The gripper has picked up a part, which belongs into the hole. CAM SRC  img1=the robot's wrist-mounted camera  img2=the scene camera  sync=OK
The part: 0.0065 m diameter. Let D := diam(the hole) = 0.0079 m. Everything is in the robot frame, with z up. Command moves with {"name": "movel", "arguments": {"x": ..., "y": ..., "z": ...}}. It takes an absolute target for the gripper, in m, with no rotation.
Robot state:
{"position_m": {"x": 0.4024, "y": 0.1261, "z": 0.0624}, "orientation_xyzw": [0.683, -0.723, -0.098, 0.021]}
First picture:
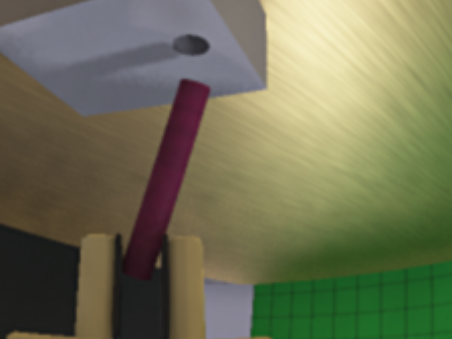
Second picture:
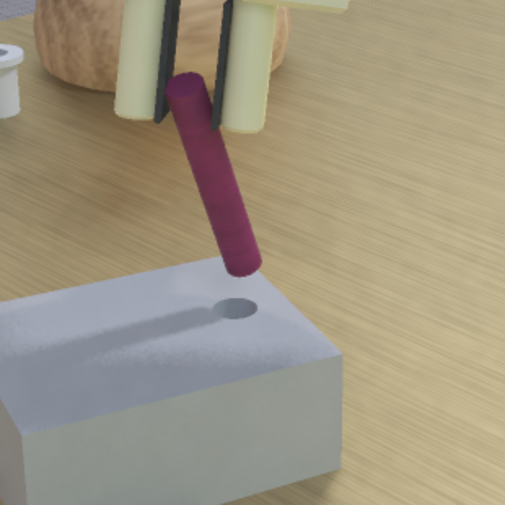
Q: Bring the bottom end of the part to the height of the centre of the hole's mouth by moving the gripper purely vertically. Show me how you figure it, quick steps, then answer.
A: Now at {"x": 0.4024, "y": 0.1261, "z": 0.0624}
Move by {"x": 0.0000, "y": 0.0000, "z": -0.0089}
x: 0.4024 + 0.0000 = 0.4024
y: 0.1261 + 0.0000 = 0.1261
z: 0.0624 - 0.0089 = 0.0535
Answer: {"name": "movel", "arguments": {"x": 0.4024, "y": 0.1261, "z": 0.0535}}
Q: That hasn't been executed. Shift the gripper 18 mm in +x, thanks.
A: {"name": "movel", "arguments": {"x": 0.4204, "y": 0.1261, "z": 0.0624}}
